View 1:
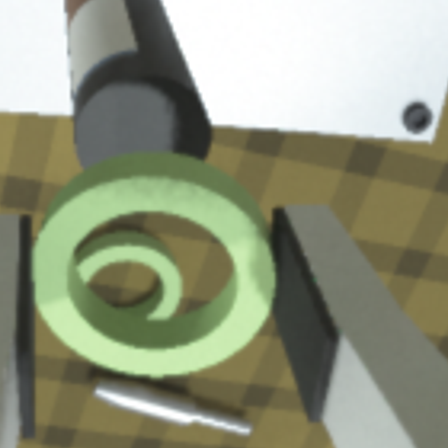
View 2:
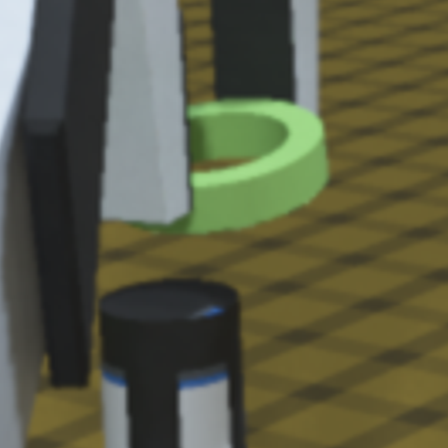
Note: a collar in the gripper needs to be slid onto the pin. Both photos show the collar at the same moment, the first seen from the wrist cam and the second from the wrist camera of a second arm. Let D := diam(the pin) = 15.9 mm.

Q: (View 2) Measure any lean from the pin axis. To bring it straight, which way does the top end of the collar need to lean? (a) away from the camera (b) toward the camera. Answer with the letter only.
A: a

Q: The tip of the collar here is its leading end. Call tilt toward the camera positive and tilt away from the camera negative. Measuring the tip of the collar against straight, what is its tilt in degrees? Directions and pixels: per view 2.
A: -8.1°

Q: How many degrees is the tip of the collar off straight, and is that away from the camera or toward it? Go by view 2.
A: 8.1°, away from the camera

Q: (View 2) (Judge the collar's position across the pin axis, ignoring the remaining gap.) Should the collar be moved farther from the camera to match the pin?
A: Yes

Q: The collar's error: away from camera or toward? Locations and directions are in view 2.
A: Toward the camera.

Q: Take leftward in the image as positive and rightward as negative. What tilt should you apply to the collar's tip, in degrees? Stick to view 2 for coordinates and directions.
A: 4.8°

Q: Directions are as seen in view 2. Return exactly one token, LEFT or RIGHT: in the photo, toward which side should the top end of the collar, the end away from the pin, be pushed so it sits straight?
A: RIGHT

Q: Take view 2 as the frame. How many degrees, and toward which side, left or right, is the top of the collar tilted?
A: 4.8 degrees, left

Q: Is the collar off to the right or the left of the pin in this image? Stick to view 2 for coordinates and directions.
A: The right

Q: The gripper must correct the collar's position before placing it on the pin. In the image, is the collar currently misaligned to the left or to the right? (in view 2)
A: To the right

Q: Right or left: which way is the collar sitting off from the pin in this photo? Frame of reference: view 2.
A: right
